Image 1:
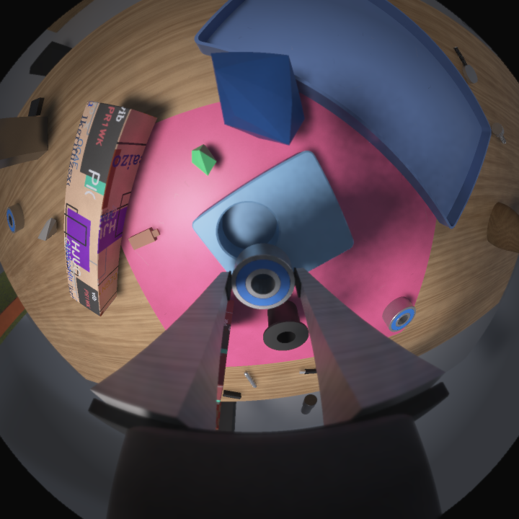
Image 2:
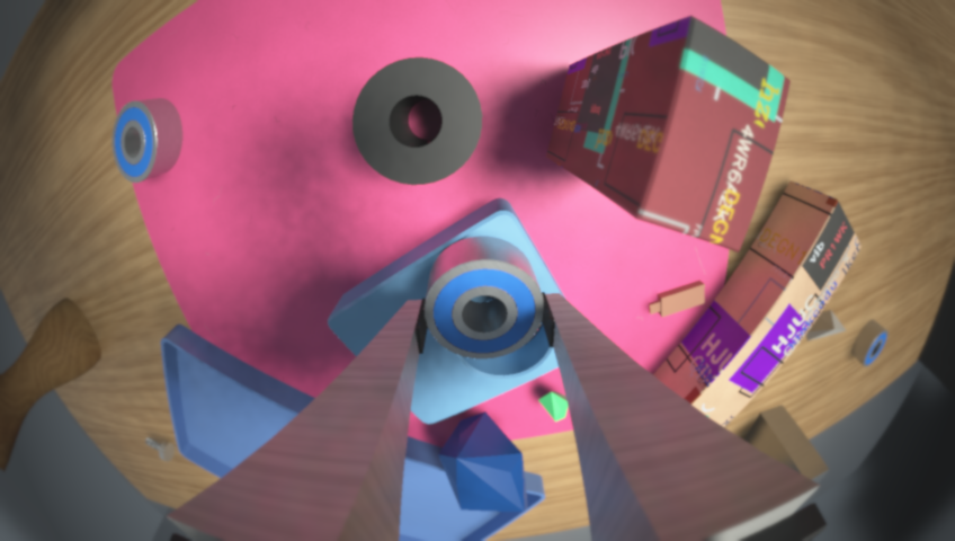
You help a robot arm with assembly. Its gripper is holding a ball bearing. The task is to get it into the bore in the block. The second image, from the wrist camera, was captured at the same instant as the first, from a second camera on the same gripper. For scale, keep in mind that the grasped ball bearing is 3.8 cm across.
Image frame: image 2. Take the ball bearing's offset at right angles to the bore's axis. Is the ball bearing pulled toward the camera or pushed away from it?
pulled
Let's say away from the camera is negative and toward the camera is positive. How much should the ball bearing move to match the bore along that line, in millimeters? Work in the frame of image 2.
-26.3 mm
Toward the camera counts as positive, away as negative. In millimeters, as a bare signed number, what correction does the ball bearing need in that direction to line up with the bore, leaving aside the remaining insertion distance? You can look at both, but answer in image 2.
-26.3
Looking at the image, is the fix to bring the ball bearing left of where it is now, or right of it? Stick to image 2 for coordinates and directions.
The fix is to bring it right.
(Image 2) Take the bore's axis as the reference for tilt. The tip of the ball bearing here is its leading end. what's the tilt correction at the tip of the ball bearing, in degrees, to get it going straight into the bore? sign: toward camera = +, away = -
-3°
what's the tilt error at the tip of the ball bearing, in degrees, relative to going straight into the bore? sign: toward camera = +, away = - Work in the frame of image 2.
+3°
